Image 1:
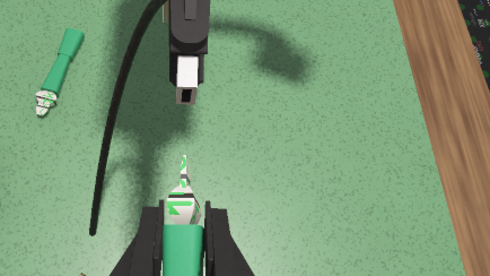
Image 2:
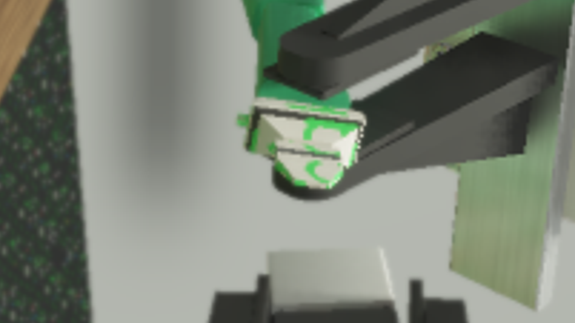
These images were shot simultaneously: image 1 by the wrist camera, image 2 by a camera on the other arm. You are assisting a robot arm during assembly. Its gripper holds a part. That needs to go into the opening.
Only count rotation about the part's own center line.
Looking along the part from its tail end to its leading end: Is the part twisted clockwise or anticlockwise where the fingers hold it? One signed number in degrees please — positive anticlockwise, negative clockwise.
8
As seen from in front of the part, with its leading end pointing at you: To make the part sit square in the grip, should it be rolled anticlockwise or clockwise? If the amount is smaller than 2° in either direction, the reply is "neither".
anticlockwise
